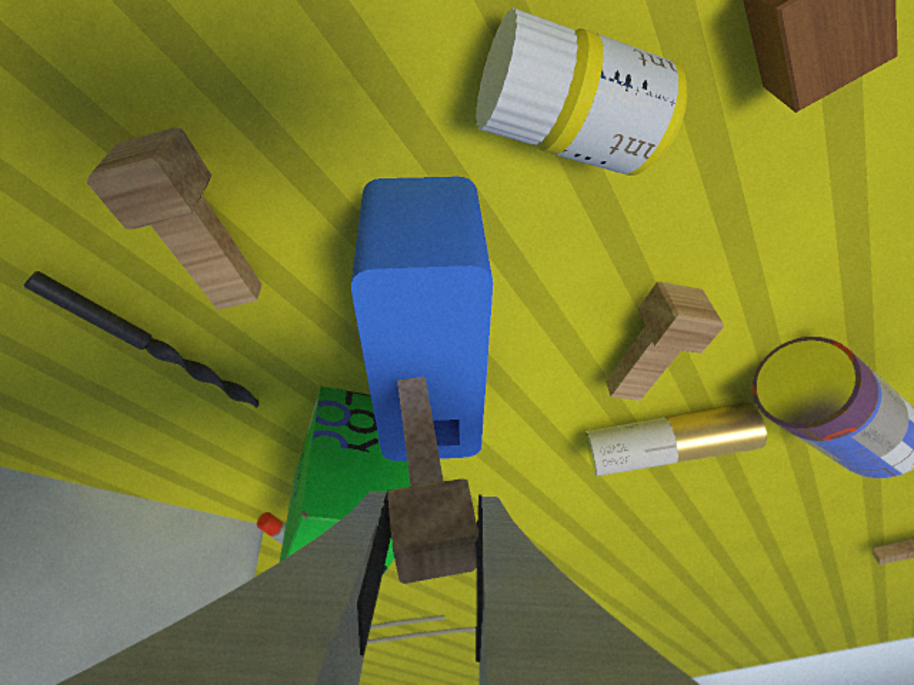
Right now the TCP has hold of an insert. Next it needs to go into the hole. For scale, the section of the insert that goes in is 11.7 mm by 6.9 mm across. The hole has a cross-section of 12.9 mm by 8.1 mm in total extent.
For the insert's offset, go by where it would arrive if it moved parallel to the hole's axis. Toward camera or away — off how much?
19.6 mm toward the camera.
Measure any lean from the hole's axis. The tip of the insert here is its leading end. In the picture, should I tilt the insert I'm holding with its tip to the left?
No
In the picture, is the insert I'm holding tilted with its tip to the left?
Yes
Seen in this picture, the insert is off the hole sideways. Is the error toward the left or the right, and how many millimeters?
Toward the left, 8.5 mm
